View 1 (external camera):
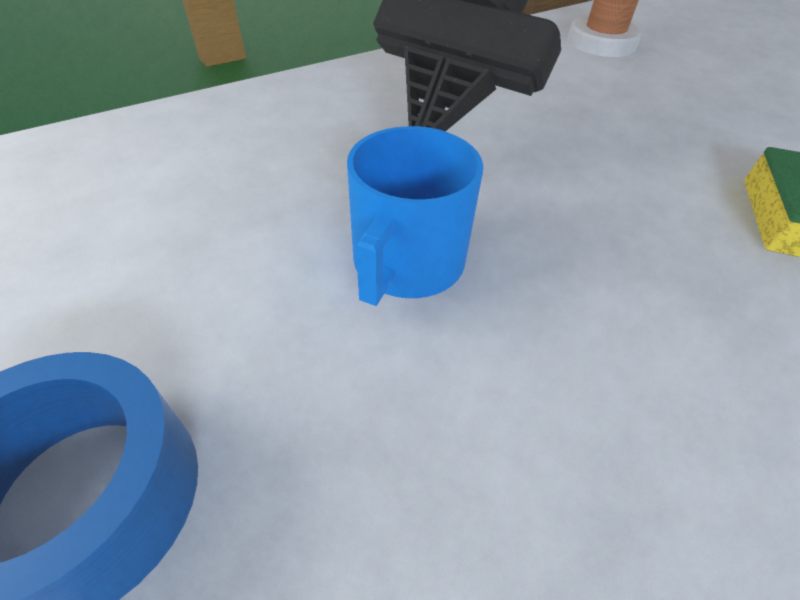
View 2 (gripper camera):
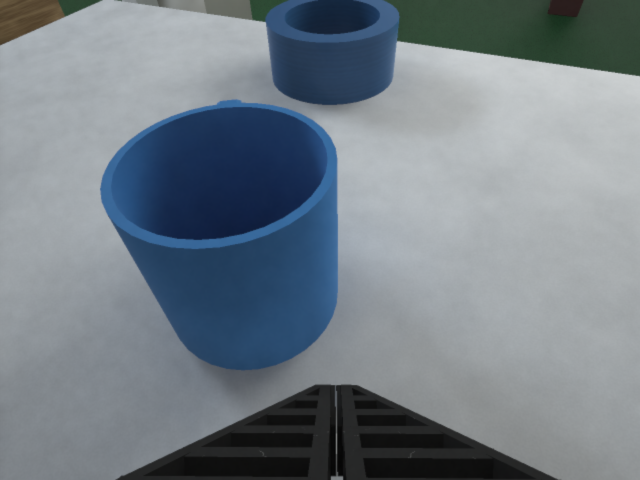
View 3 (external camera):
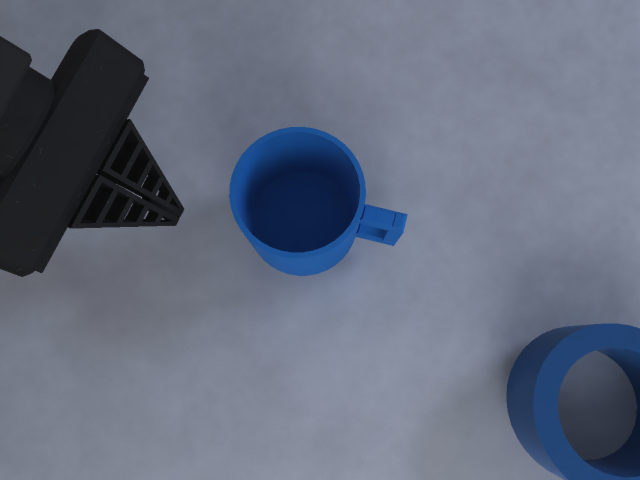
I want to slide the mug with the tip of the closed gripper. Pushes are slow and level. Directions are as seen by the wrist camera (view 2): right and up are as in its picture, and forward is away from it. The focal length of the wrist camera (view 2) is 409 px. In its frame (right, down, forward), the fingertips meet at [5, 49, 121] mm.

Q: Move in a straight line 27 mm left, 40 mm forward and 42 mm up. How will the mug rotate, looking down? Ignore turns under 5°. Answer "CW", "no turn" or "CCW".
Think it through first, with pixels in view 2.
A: The push goes from [336, 405] to [262, 257].
In view 2, it goes mostly up.
The center of mass is at [243, 238]. Projected to the push's height, it's at [239, 220].
The push's line passes through the center of mass.
Pushing up, through the center of mass, slides it with almost no turn.
Answer: no turn

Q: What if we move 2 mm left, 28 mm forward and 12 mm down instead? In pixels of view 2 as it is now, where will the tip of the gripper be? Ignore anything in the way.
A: [326, 407]

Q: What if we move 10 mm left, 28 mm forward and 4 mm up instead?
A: [306, 363]

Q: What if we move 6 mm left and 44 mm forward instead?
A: [315, 361]

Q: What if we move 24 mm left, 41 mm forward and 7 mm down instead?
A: [272, 381]

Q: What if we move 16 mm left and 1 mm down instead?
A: [283, 409]
